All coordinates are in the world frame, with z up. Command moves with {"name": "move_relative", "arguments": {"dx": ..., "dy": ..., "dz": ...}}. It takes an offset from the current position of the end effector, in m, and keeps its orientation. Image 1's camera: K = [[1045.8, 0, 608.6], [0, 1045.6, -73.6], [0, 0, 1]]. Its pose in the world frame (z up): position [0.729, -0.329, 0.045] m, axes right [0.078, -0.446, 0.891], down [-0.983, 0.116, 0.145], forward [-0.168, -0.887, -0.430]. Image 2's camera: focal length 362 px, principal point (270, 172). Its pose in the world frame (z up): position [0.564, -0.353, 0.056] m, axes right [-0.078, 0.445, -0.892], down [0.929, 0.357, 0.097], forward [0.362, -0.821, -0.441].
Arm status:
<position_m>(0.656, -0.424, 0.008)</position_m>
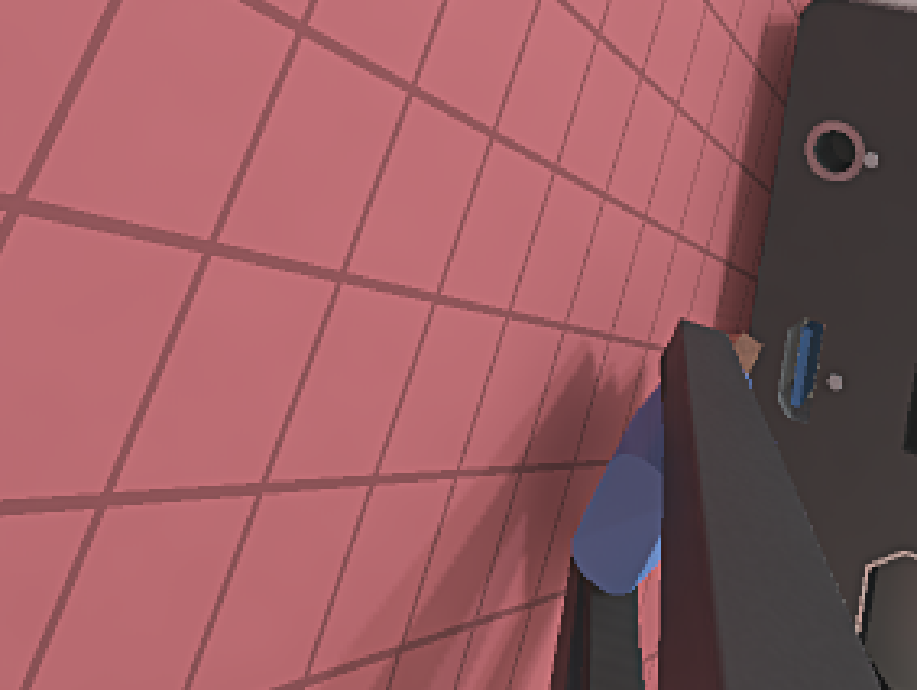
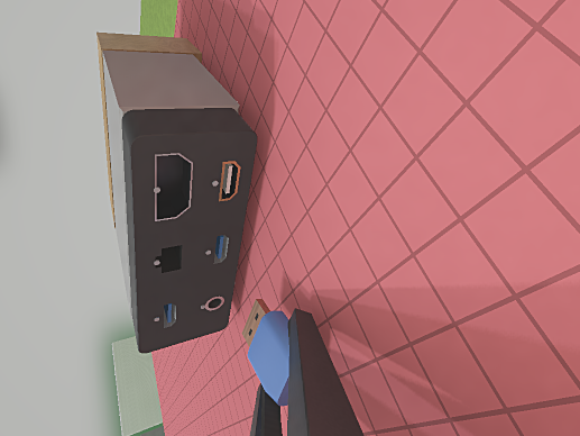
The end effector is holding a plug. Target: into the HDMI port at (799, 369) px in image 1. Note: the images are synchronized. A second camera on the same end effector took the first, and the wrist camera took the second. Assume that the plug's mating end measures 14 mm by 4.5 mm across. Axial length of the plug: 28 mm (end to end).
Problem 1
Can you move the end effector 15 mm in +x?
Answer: {"name": "move_relative", "arguments": {"dx": 0.015, "dy": 0.000, "dz": 0.000}}

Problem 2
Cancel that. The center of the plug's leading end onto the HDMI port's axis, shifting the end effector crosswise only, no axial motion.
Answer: {"name": "move_relative", "arguments": {"dx": -0.006, "dy": 0.001, "dz": 0.003}}
